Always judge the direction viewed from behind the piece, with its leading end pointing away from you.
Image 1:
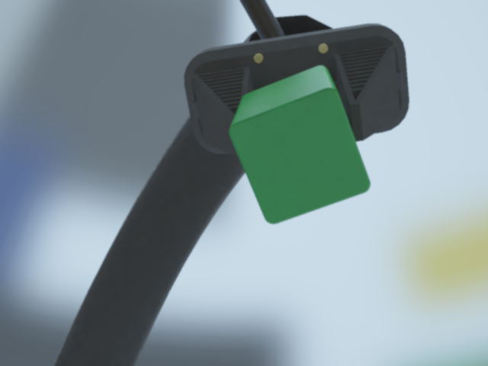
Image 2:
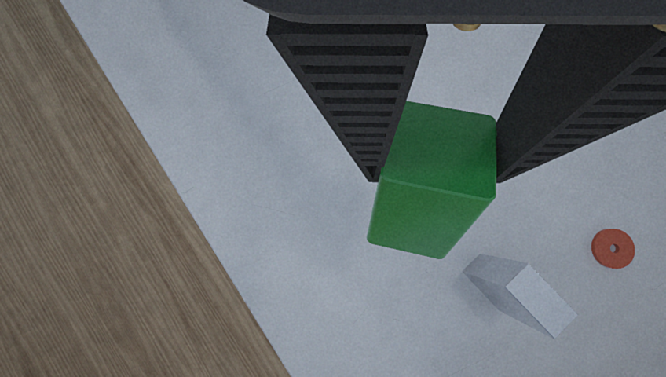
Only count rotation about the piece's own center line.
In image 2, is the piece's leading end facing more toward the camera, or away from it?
away
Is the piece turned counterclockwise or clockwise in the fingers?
clockwise
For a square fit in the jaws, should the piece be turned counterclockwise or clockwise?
counterclockwise
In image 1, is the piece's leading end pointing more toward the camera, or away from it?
toward
